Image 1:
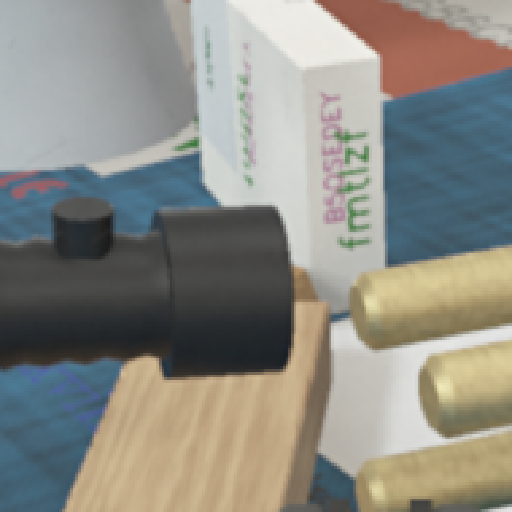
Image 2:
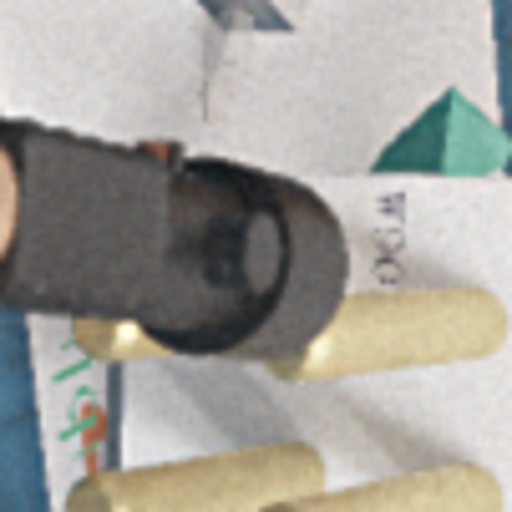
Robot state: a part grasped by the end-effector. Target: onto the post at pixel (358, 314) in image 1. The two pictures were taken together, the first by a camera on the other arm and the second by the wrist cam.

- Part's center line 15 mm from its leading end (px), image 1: (151, 295)
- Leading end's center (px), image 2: (262, 267)

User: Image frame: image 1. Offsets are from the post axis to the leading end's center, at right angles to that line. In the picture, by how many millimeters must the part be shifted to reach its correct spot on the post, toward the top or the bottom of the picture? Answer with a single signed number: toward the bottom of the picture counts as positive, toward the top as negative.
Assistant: +4.7 mm

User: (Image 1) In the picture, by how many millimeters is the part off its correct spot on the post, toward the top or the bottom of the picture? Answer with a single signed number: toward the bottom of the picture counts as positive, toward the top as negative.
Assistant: -4.7 mm
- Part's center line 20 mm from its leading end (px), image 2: (169, 249)
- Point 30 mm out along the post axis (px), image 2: (124, 353)
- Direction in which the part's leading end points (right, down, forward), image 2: [0.54, 0.13, 0.83]

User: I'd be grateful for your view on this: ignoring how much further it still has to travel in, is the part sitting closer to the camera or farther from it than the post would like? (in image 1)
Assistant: farther

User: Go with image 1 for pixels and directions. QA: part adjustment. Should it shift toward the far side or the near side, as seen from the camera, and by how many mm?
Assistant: Near side, 6.5 mm
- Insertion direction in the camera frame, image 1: [0.93, -0.18, 0.31]
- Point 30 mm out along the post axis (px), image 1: (105, 361)
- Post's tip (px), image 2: (285, 339)
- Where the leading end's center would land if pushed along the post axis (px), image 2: (297, 266)

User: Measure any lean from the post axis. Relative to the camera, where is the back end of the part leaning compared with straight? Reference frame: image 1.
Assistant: Away from the camera

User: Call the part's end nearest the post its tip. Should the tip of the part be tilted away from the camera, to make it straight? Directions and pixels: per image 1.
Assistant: Yes

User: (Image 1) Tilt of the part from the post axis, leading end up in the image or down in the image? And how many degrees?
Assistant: 7° down

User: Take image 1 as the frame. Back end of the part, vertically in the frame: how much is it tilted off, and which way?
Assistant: 7°, up
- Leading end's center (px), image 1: (277, 288)
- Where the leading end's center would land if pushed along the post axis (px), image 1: (335, 278)
